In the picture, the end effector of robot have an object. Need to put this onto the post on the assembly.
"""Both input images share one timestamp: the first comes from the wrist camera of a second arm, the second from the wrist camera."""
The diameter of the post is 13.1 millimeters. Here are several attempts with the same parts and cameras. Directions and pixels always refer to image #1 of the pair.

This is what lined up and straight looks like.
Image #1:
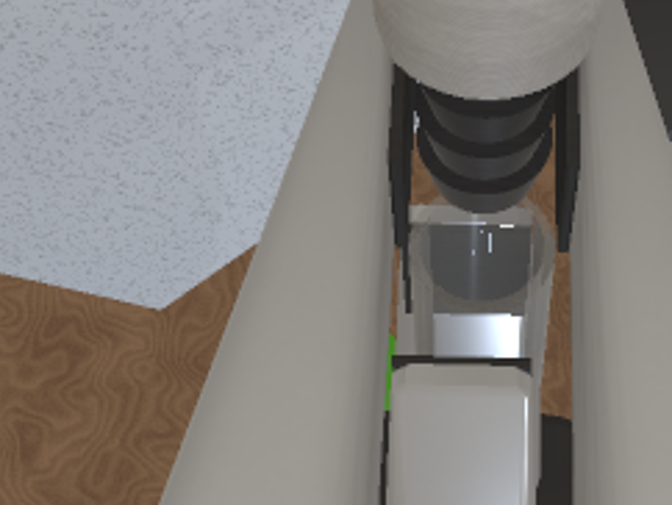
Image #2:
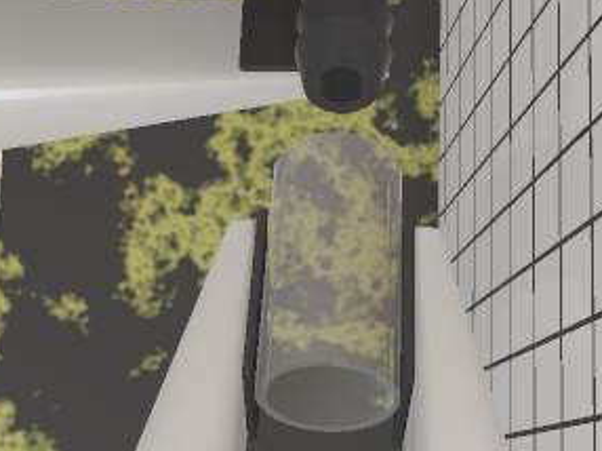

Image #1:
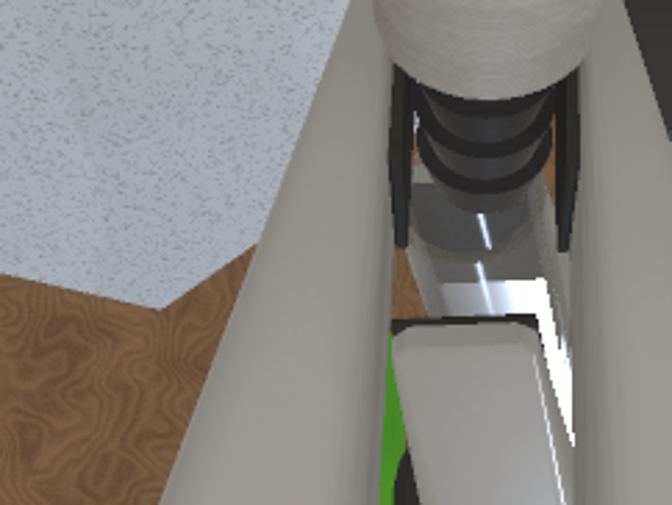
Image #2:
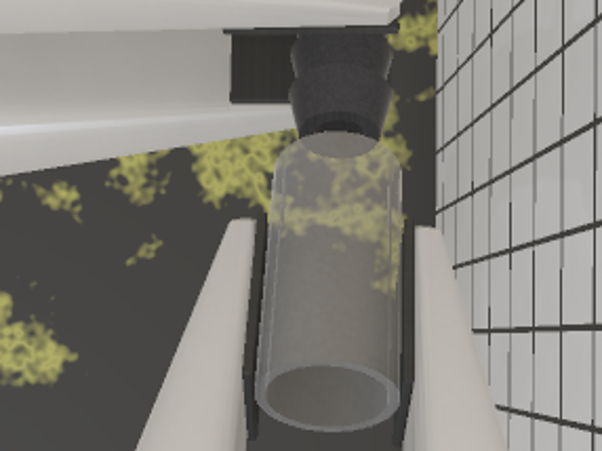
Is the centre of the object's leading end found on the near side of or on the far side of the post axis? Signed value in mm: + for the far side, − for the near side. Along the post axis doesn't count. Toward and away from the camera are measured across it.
-0.1

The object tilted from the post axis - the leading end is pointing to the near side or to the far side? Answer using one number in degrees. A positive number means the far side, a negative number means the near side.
1.1

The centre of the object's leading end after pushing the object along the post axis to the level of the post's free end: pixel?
[468, 170]

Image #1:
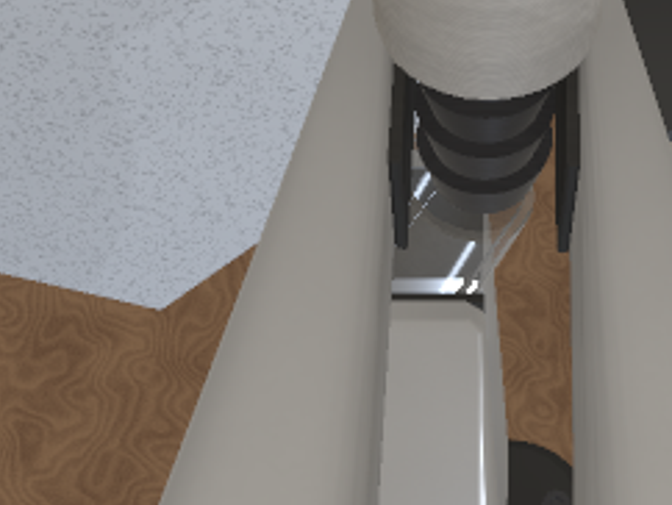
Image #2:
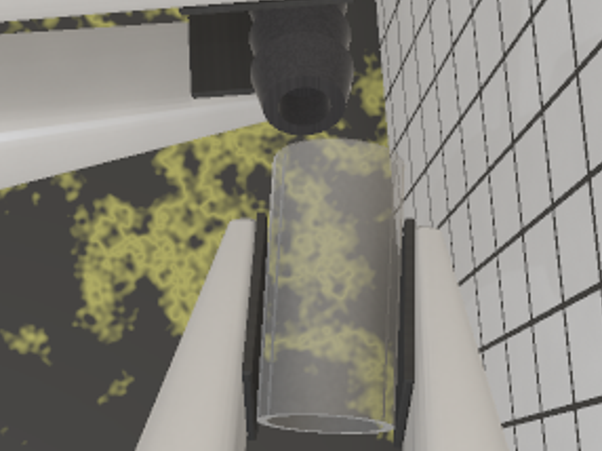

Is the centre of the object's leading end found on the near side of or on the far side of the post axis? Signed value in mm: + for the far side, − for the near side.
3.8

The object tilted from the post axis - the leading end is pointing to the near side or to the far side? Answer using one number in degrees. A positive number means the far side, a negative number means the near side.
6.1

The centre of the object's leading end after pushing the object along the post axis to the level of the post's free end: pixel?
[465, 137]

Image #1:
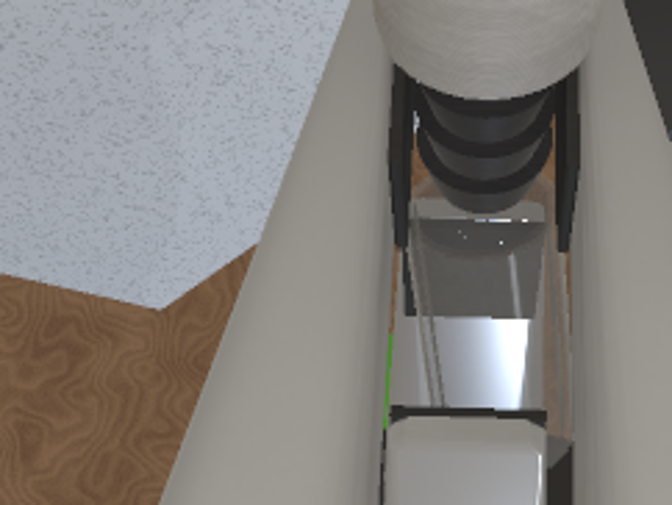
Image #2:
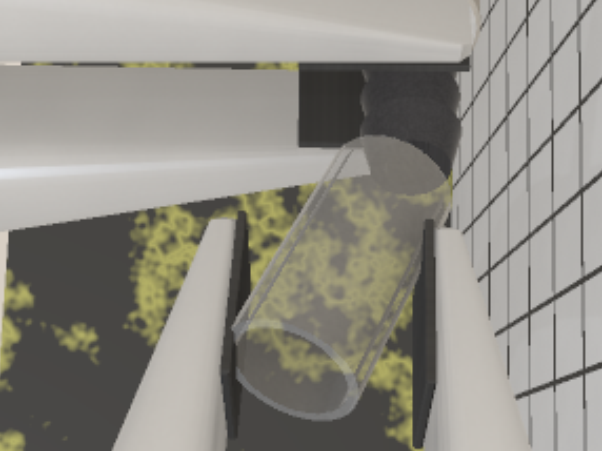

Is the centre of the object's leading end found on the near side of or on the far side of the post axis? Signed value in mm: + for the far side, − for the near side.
-2.4

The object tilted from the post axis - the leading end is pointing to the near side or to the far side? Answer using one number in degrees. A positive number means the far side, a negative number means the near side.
20.1

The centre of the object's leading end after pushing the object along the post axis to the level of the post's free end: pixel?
[481, 190]

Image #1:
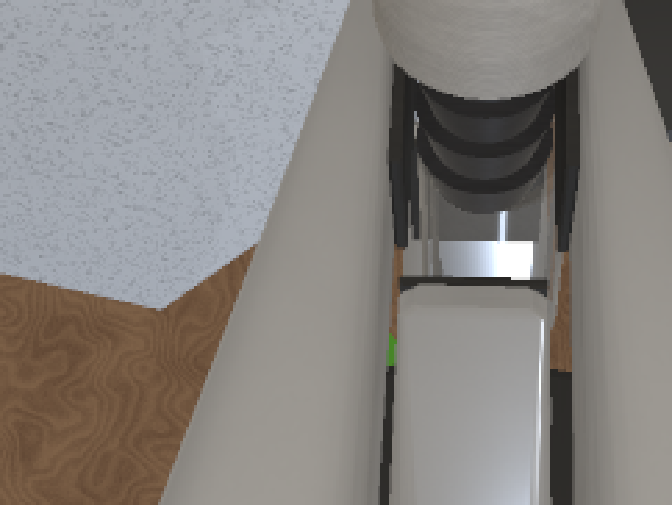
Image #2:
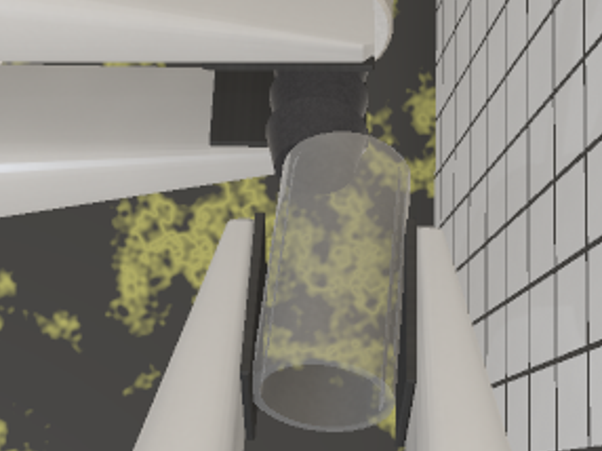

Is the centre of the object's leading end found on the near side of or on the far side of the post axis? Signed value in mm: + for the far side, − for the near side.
4.1

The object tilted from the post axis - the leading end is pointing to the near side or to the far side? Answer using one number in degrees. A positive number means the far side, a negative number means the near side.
3.1

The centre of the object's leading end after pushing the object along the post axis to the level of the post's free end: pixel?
[495, 135]

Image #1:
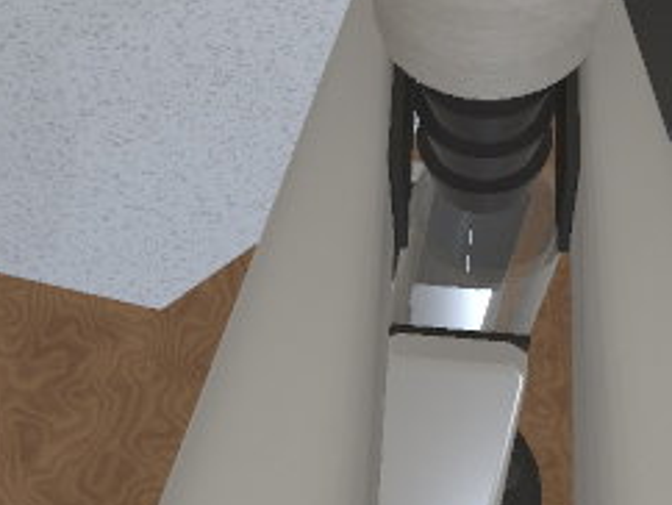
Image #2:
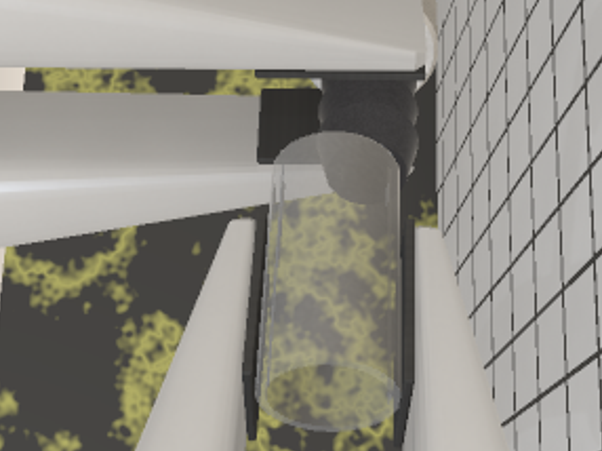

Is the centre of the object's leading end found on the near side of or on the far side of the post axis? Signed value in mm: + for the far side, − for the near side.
-3.8

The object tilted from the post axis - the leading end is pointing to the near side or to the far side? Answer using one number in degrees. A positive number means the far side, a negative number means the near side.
-0.5

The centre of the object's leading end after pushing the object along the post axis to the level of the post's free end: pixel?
[491, 203]
